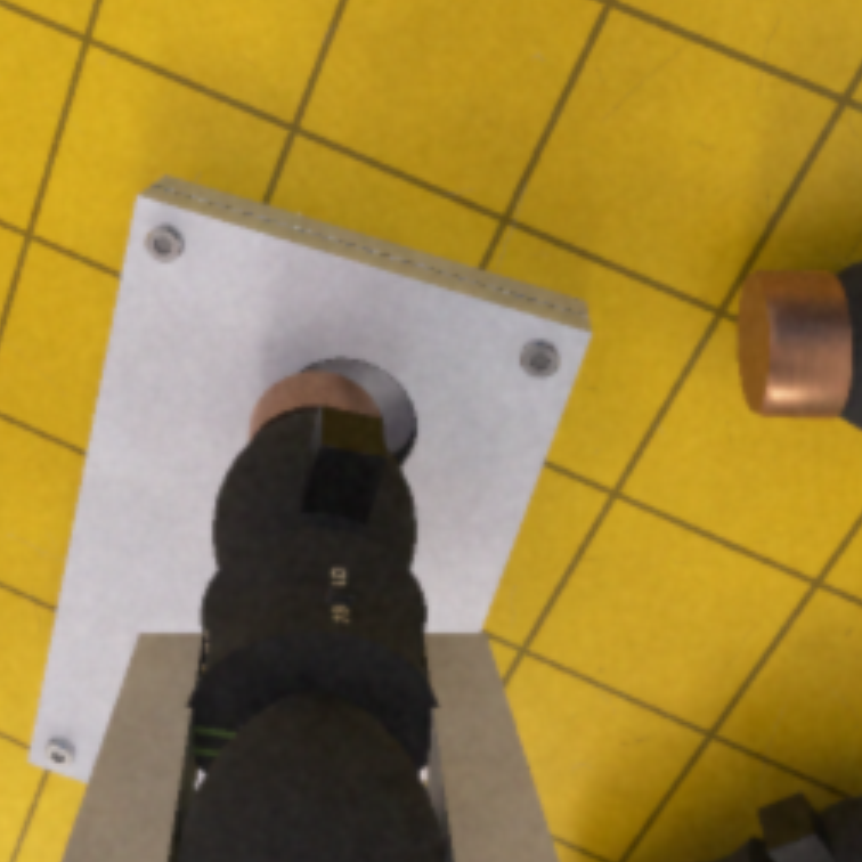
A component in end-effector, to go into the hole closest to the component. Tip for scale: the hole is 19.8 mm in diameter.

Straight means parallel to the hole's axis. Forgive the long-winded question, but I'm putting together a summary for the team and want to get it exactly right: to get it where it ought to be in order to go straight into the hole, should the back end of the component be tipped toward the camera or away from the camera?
Toward
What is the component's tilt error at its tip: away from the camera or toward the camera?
The tip is off by 2° toward the camera.
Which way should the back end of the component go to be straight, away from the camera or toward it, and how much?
Toward the camera, 2 degrees.
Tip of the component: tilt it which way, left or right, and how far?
12° to the right
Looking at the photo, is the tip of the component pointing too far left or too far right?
It's pointing too far left.
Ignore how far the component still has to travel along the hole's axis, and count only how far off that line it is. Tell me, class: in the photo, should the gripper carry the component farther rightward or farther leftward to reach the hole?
It should carry it farther rightward.
